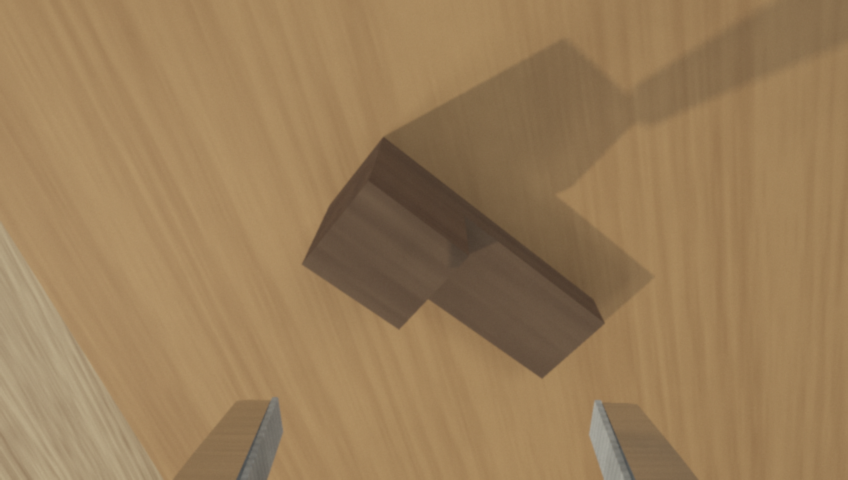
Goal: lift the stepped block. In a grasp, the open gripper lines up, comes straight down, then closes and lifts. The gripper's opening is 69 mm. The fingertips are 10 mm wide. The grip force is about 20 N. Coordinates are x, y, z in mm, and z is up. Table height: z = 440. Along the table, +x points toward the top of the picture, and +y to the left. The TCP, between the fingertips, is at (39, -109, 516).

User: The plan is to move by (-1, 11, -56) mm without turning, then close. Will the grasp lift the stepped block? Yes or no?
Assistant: No

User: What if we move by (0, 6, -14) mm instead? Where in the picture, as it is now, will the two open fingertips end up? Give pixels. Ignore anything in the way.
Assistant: (273, 373) and (553, 375)

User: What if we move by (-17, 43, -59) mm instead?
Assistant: (204, 325) and (409, 327)

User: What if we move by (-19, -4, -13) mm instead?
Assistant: (319, 432) and (586, 435)
